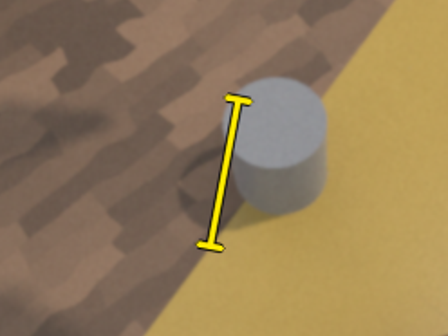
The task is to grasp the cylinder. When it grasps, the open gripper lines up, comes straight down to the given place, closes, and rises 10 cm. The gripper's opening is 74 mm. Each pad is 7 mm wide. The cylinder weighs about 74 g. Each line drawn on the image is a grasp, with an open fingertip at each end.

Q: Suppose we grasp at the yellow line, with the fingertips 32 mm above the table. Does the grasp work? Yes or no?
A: No
